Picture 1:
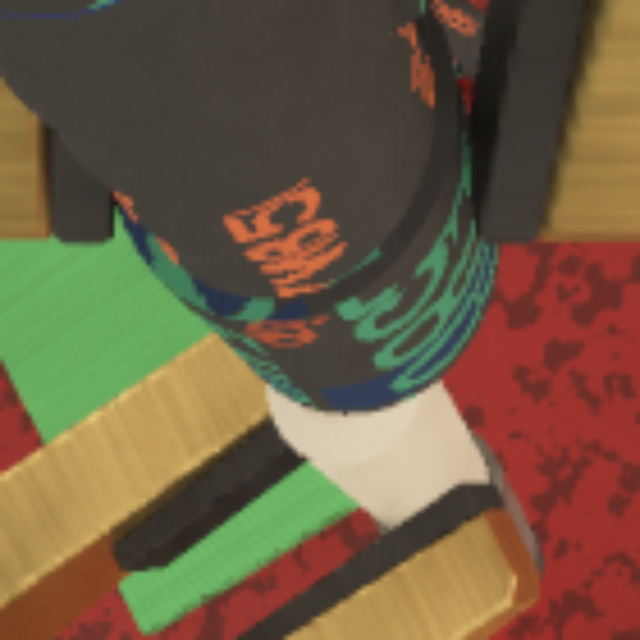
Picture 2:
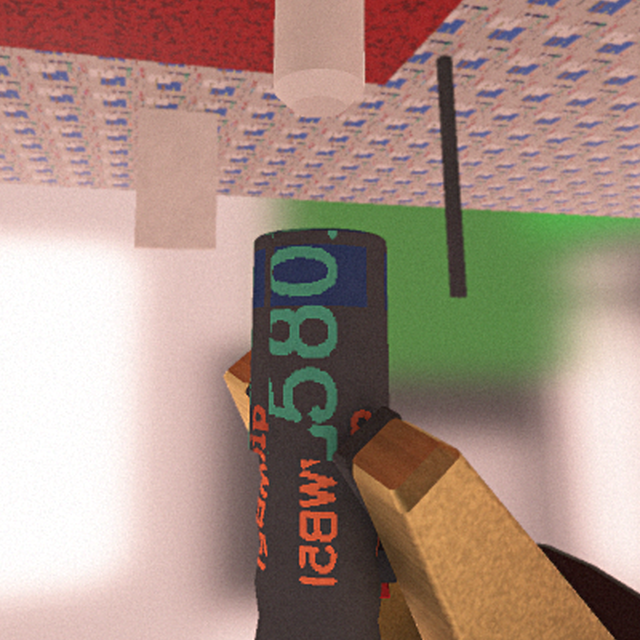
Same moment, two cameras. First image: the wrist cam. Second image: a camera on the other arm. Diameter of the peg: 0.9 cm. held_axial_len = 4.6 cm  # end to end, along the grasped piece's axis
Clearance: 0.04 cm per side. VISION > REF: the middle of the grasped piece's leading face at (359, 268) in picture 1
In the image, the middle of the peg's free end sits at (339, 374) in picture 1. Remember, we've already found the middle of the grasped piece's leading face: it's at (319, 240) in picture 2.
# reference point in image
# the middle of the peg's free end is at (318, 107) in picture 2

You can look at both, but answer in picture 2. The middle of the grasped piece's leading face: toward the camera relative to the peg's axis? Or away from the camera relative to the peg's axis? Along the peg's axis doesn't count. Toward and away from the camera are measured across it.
Away
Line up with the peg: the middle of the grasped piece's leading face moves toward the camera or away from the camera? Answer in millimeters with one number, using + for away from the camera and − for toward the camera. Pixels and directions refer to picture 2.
-3.7
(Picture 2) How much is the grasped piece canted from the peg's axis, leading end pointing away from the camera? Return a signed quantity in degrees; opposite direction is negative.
0
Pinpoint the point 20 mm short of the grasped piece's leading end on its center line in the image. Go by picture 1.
(277, 130)
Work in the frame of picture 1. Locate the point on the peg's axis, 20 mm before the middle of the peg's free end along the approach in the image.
(267, 284)
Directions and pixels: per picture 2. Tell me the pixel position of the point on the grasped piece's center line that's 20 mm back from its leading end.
(318, 448)
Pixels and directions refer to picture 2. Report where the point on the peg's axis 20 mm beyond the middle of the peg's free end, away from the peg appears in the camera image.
(317, 310)
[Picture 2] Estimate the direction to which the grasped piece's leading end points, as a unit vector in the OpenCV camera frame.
[0.02, -0.98, 0.19]
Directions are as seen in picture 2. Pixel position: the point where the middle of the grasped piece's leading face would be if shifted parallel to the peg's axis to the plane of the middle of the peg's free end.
(320, 121)
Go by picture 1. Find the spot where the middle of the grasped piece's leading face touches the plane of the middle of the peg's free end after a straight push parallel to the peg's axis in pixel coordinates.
(394, 328)
